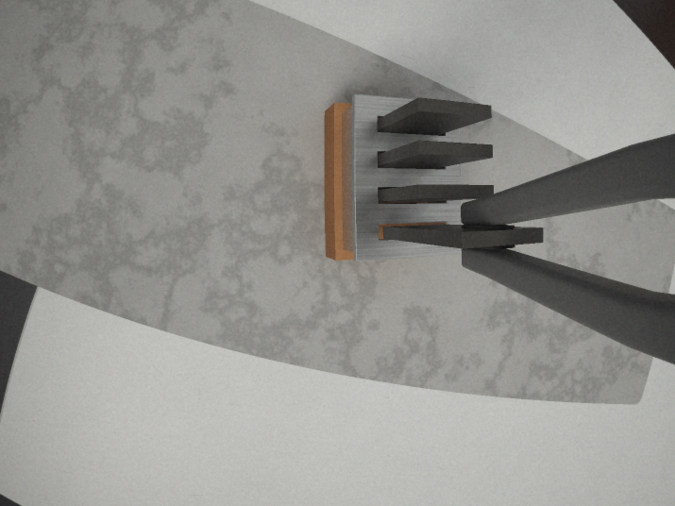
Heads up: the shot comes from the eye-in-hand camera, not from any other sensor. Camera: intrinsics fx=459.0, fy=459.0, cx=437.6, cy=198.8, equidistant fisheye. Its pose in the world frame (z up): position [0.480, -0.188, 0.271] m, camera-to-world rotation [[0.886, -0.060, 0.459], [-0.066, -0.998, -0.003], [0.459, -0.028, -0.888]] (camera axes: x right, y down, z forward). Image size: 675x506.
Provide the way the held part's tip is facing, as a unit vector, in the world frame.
[0.00, 0.00, -1.00]
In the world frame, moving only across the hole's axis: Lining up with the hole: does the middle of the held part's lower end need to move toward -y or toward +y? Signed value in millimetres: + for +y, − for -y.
0.3
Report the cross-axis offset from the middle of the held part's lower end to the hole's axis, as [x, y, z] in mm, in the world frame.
[-0.2, 0.3, 0.0]
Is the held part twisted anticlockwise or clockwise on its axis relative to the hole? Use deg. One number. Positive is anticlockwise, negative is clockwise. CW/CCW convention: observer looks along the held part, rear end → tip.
0
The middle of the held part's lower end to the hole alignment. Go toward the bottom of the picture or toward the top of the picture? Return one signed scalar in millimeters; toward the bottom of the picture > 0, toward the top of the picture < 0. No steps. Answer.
-0.2
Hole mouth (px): [414, 230]
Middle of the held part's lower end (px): [416, 231]
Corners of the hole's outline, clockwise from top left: [379, 224], [446, 222], [446, 236], [379, 239]
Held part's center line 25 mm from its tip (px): [438, 232]
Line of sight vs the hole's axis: 24 degrees
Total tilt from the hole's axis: 0 degrees
